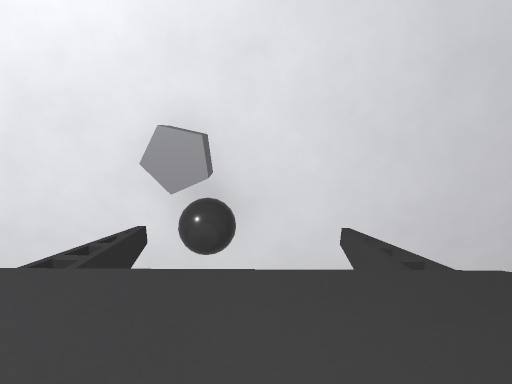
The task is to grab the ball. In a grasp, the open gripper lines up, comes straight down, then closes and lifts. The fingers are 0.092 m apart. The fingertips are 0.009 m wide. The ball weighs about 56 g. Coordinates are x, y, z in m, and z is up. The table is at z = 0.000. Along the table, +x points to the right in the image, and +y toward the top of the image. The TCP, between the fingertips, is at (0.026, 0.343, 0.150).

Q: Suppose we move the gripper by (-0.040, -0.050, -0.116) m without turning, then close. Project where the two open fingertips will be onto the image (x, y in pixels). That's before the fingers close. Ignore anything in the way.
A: (159, 231) and (254, 232)

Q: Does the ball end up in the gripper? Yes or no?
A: Yes

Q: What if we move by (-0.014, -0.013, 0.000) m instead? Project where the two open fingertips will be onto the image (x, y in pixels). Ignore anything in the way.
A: (121, 259) and (310, 260)

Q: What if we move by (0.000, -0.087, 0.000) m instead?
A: (164, 377) and (326, 375)

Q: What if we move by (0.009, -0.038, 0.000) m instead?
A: (172, 303) and (350, 303)

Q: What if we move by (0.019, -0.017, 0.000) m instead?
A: (190, 265) and (376, 266)

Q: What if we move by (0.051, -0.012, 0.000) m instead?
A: (255, 256) and (440, 257)

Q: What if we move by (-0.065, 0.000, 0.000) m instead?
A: (5, 235) and (205, 237)

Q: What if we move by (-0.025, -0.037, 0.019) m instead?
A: (79, 333) and (291, 333)
